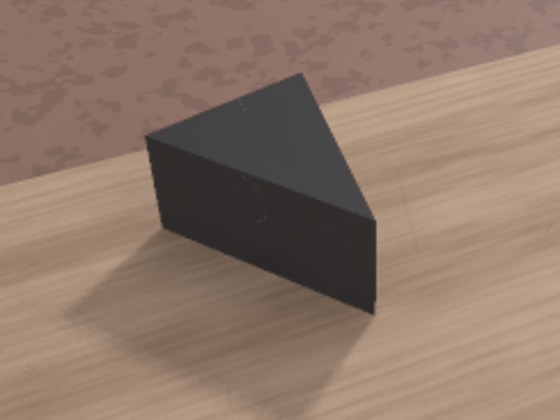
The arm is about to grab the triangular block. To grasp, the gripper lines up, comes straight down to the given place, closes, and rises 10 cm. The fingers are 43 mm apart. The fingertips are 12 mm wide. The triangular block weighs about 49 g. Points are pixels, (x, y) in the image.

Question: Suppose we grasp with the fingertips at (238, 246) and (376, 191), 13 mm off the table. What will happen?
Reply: It's held firmly, and lifts cleanly.
